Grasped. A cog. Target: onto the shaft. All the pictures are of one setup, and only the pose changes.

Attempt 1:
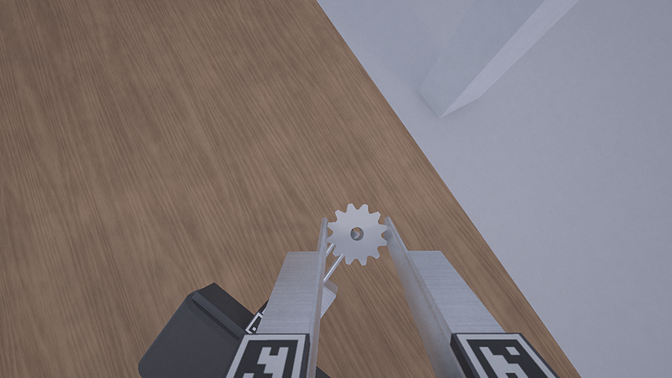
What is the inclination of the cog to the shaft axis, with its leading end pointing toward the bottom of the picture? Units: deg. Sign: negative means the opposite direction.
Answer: 0
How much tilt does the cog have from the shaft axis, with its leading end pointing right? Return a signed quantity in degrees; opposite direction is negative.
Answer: 0
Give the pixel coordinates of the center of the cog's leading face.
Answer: [354, 232]
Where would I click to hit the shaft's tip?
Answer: [349, 234]
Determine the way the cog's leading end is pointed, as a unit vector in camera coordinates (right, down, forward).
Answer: [0.01, 0.14, 0.99]
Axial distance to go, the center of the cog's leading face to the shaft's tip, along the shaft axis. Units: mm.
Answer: Hard to tell from nearly end-on: roughly 2 to 20 mm. A side view would settle it.

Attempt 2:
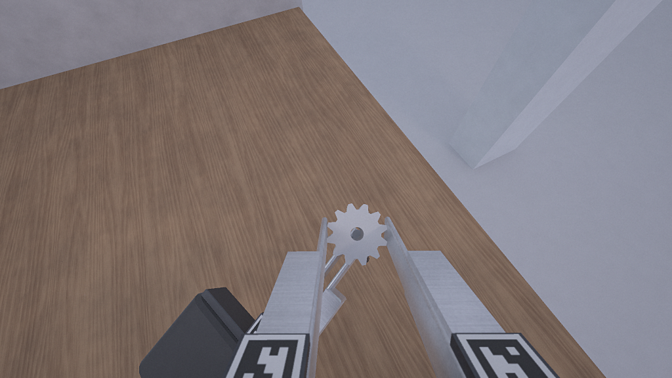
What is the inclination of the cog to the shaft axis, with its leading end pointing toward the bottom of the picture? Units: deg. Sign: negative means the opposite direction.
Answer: -13
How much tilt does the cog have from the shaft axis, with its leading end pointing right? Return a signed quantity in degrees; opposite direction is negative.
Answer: -7
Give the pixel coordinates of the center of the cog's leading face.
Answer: [354, 232]
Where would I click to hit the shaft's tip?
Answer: [357, 234]
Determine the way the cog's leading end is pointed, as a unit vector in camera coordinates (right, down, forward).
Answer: [0.01, 0.14, 0.99]
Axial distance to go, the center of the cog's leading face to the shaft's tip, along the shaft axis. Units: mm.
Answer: Hard to tell from nearly end-on: roughly 1 to 19 mm. A side view would settle it.

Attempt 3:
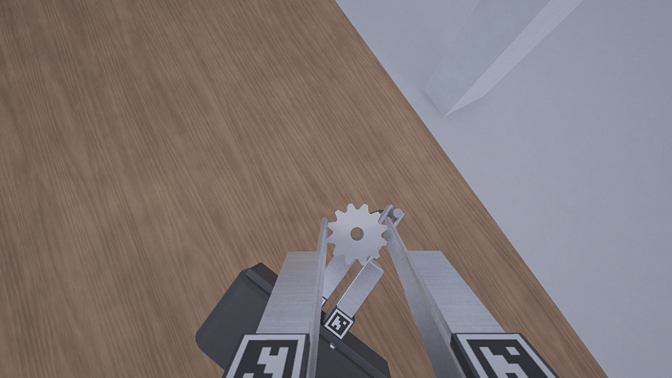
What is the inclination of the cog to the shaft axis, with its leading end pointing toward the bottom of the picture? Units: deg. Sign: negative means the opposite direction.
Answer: 0
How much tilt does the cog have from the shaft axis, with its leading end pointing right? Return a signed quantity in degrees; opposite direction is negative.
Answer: 0
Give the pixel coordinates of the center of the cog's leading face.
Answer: [354, 232]
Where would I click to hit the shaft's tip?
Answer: [397, 213]
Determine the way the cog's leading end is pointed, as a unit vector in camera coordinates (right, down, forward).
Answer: [0.01, 0.14, 0.99]
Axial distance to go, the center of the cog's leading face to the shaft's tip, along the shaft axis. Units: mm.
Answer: Hard to tell from nearly end-on: roughly 9 to 28 mm. A side view would settle it.

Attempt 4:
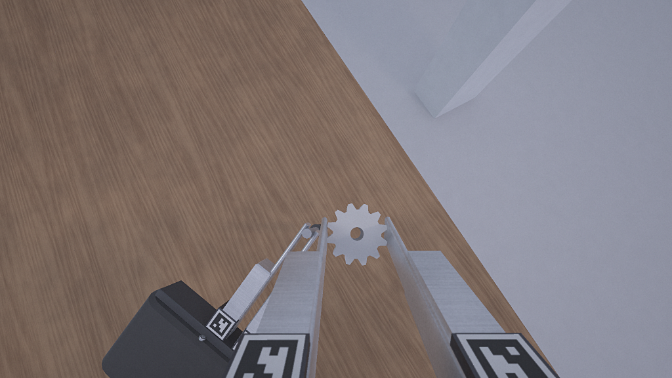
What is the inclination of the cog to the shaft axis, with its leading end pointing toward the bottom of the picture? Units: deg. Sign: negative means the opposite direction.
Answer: 0
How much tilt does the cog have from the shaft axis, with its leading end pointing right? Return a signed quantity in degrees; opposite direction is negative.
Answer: 0
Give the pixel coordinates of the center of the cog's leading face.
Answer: [354, 232]
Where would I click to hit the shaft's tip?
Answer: [306, 233]
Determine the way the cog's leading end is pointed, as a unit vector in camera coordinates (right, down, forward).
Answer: [0.01, 0.14, 0.99]
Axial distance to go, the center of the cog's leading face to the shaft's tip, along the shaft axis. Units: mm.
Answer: Hard to tell from nearly end-on: roughly 6 to 25 mm. A side view would settle it.

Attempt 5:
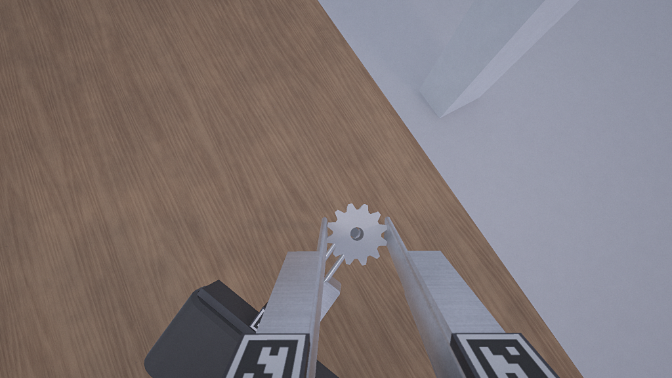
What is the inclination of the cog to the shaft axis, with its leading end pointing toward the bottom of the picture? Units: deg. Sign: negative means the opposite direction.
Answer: 0
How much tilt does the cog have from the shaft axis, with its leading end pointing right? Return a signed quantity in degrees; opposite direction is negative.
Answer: 0
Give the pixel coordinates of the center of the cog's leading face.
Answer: [354, 232]
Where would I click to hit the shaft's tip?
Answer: [353, 231]
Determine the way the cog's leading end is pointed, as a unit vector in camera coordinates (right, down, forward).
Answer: [0.01, 0.14, 0.99]
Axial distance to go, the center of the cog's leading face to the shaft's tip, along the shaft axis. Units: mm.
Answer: Hard to tell from nearly end-on: roughly 4 to 22 mm. A side view would settle it.

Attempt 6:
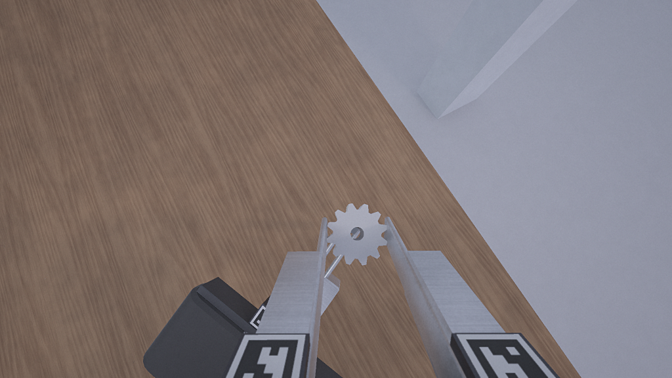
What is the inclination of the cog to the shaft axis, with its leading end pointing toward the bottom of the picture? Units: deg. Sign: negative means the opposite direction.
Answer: 0
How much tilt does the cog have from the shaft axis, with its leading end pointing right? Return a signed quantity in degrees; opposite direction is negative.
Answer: -1
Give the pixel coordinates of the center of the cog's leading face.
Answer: [354, 232]
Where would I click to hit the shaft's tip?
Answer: [353, 228]
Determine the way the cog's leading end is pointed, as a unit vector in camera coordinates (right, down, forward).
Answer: [-0.01, 0.15, 0.99]
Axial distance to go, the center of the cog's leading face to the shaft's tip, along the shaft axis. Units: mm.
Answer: Hard to tell from nearly end-on: roughly 5 to 23 mm. A side view would settle it.

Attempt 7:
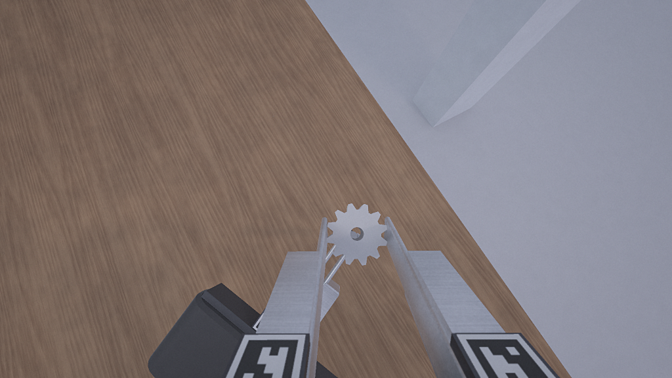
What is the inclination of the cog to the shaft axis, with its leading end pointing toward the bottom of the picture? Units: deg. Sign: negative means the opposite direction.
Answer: -2
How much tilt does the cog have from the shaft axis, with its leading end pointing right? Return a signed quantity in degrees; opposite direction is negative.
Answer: 1
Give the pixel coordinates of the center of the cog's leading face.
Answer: [354, 232]
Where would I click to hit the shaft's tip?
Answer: [352, 235]
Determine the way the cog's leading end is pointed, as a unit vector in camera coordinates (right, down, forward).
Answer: [0.01, 0.14, 0.99]
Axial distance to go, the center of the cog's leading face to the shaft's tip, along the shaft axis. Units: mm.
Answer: Hard to tell from nearly end-on: roughly 14 to 33 mm. A side view would settle it.

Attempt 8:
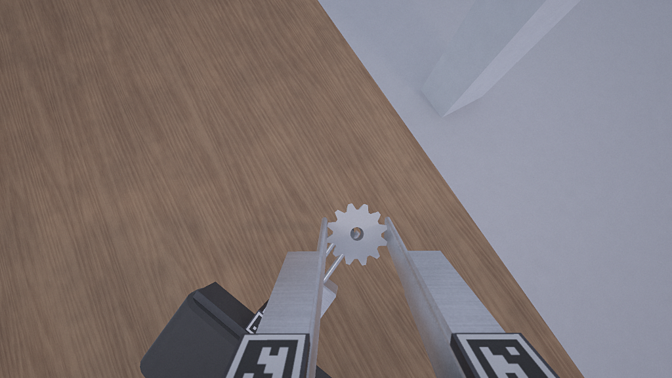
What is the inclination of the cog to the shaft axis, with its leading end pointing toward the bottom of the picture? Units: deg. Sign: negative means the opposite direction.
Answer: 0
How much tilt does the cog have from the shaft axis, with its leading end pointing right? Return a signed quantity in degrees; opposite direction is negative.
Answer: -1
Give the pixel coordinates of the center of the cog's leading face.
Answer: [354, 232]
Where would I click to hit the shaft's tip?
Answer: [349, 234]
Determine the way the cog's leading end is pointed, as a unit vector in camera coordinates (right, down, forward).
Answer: [0.01, 0.14, 0.99]
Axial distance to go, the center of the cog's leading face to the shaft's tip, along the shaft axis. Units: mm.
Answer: Hard to tell from nearly end-on: roughly 2 to 20 mm. A side view would settle it.
